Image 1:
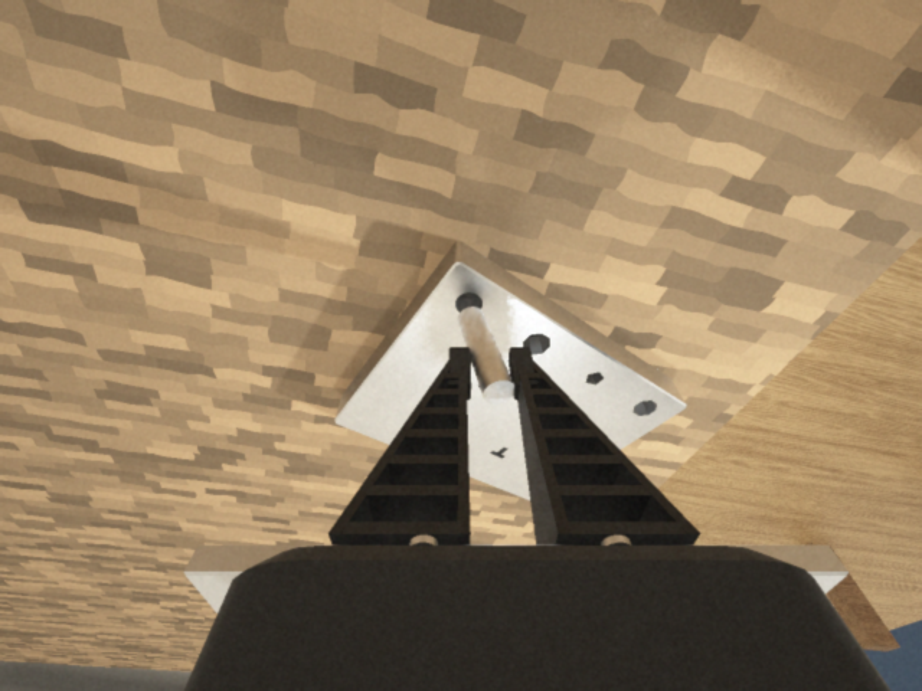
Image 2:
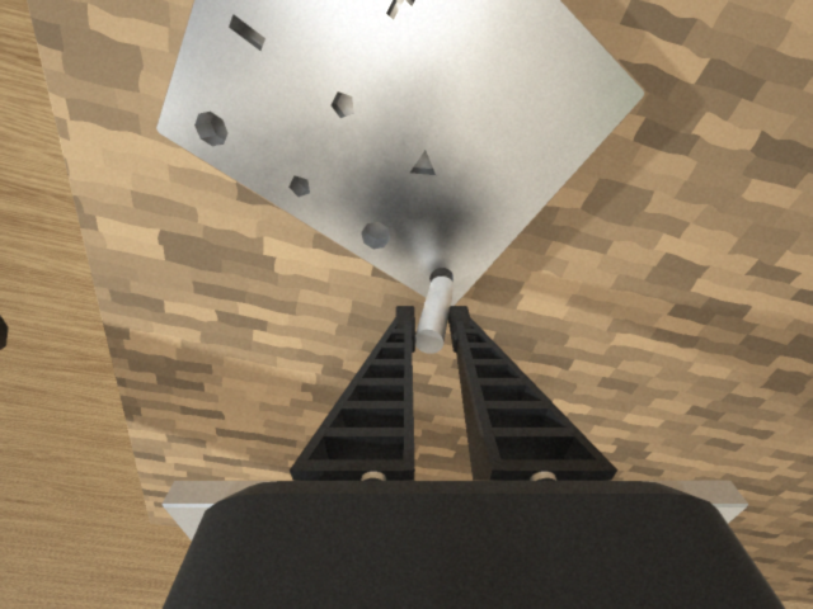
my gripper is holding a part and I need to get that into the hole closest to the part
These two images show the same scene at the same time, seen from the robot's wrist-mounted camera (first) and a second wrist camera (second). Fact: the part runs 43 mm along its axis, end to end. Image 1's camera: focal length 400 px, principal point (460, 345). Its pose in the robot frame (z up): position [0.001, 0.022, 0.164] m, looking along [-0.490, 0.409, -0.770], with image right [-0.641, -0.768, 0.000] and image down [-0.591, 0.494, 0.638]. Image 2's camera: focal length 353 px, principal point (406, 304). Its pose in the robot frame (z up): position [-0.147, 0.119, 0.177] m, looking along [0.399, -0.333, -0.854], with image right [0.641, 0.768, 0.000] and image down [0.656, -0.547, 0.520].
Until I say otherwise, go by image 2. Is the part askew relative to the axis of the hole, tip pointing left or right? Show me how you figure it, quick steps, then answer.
Tip at (442, 286)
30 mm back along its center line: (433, 322)
If it were straight, that would be at (448, 322)
The difference has a component of 14.7 px left
At about 2.5 px/mm, that's 14.7 / 2.5 = 5.9 mm
Its tail end leans asin(5.9 / 30) = 11° that way, so its tip points right
So: right

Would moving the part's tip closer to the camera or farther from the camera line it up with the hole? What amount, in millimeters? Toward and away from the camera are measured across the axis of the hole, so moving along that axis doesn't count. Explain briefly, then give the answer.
Image 2: tip at (442, 286), hole at (441, 278)
Image 1: tip at (470, 318), hole at (468, 304)
Let g be the gap along the axis, d the offset away from image 2's camera, and s the offset to the right in image 2
s ≈ -0.5 mm
In image 2 it looks 3.9 mm out along the axis: 0.46 g + 0.89 d = 3.9
In image 1 it looks 5.7 mm out along the axis: 0.56 g - 0.82 d + 0.15 s = 5.7
Solving: g = 9.5 mm, d = -0.5 mm
So: farther, 0.5 mm
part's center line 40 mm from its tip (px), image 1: (496, 385)
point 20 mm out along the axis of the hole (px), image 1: (469, 332)
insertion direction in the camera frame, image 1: [0.00, -0.64, 0.77]
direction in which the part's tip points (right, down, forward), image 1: [-0.20, -0.62, 0.76]
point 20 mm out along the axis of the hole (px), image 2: (445, 298)
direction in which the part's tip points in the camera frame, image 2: [0.20, -0.51, 0.83]
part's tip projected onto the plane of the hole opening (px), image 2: (440, 277)
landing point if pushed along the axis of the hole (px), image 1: (470, 305)
